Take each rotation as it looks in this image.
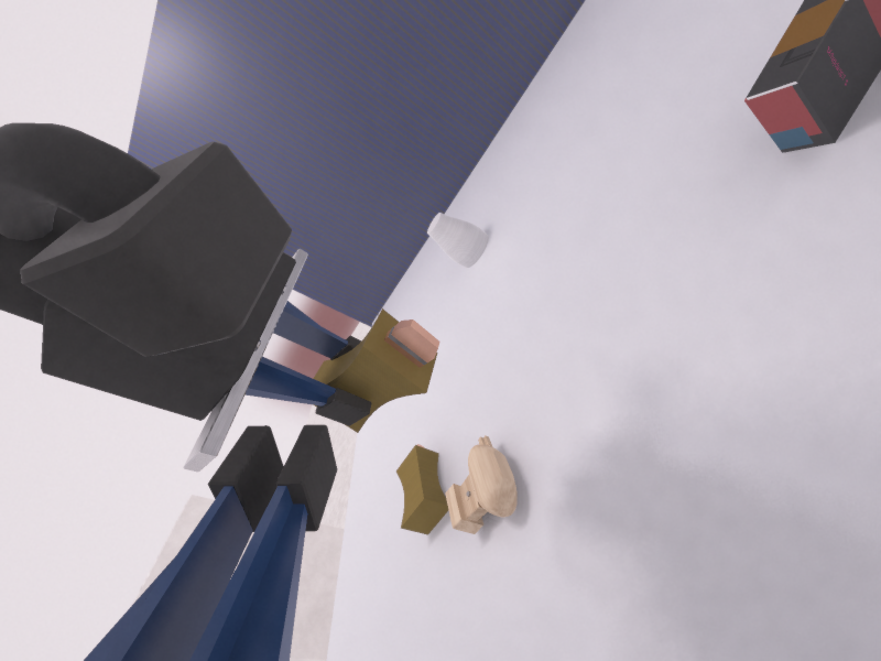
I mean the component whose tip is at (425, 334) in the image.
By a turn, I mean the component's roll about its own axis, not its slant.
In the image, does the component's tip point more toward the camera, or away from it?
Toward
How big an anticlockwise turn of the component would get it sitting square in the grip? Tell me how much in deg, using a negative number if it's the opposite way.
12
